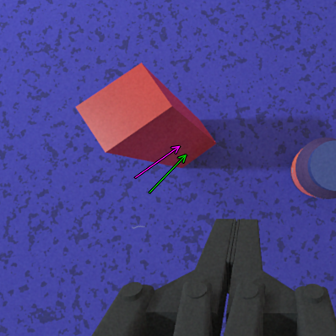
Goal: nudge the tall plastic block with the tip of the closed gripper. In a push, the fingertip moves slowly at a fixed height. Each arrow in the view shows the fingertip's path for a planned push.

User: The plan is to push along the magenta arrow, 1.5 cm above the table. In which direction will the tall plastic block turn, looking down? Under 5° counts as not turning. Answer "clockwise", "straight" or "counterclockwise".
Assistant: straight
